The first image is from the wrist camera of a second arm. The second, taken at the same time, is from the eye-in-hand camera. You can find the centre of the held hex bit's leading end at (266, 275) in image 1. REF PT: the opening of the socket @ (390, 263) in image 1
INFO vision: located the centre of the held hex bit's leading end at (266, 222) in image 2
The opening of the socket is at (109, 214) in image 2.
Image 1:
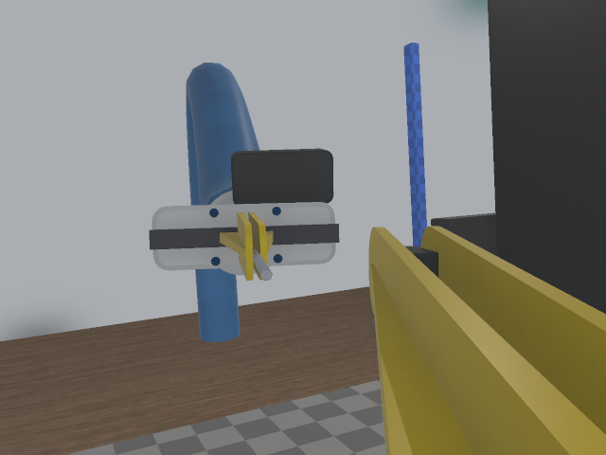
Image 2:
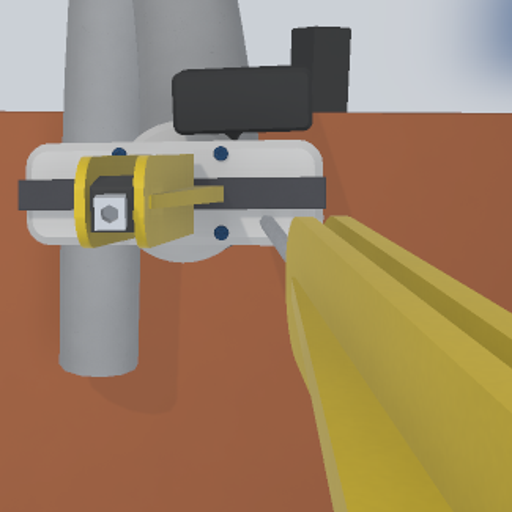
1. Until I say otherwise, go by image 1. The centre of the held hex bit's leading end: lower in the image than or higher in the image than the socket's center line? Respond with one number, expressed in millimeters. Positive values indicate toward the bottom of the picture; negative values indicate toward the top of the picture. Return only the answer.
2.6
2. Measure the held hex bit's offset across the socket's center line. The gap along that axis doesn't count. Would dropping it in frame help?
No
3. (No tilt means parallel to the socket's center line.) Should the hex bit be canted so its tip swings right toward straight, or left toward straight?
Left
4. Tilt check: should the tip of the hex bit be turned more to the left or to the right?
left
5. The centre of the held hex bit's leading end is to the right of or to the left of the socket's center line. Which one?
left
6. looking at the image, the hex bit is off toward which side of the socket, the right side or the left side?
the left side
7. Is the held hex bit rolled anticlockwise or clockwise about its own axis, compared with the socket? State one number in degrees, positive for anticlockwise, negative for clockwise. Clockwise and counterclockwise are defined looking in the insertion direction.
20
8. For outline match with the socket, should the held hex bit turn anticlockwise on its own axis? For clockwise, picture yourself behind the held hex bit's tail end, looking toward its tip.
no
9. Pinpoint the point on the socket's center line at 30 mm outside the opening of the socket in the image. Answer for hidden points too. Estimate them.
(366, 253)
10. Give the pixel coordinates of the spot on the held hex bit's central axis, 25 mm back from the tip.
(260, 264)
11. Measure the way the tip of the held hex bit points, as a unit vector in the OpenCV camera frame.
[0.14, 0.04, -0.99]
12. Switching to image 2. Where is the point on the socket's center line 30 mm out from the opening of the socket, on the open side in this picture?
(91, 244)
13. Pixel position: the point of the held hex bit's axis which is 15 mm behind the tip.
(277, 236)
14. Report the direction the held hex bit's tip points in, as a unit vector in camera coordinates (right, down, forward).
[0.00, -0.16, 0.99]
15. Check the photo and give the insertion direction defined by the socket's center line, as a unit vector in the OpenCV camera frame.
[0.06, -0.16, 0.99]
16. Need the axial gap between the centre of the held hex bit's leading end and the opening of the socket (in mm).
0.4
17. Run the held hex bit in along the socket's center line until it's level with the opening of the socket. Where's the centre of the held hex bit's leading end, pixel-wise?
(266, 221)
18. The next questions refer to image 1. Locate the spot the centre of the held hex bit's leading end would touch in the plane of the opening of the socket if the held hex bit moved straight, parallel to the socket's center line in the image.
(266, 275)
